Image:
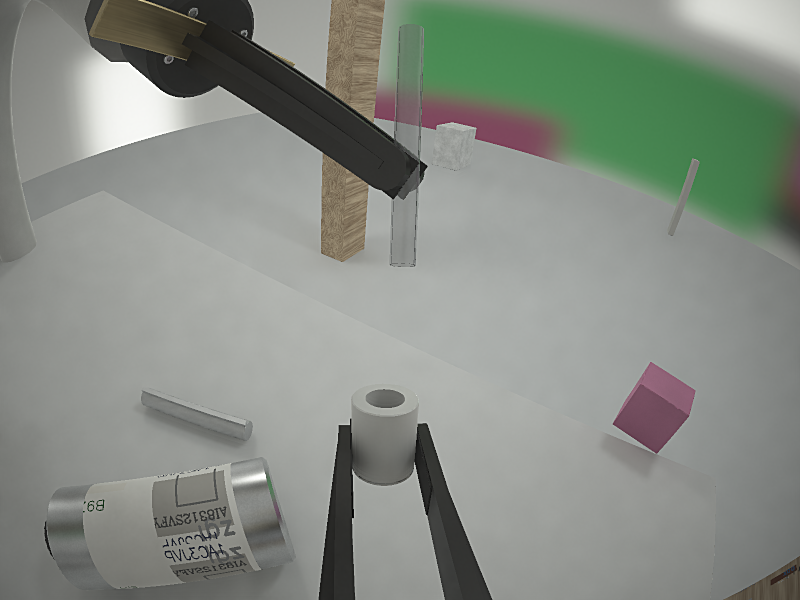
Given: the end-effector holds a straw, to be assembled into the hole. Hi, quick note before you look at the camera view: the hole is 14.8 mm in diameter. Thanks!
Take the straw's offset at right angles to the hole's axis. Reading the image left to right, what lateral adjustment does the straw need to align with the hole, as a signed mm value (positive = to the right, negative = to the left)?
-4.3 mm
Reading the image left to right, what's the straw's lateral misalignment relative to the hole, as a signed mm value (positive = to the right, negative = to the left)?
+4.3 mm
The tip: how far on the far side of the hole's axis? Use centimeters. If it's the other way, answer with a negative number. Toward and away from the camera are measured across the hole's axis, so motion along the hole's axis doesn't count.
-0.02
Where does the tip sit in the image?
[402, 265]
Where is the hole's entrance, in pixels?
[385, 398]
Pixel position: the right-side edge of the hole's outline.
[405, 398]
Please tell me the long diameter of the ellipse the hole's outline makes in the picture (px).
40 px
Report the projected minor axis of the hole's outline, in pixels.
19 px
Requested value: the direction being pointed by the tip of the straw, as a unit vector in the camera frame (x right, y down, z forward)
[-0.04, 0.97, 0.24]
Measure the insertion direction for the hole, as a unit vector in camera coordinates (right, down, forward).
[-0.04, 0.97, 0.24]
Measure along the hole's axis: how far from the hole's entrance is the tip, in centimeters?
4.98 cm
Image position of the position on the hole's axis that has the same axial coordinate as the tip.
[389, 264]
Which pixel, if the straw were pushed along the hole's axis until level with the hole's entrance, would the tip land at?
[396, 398]
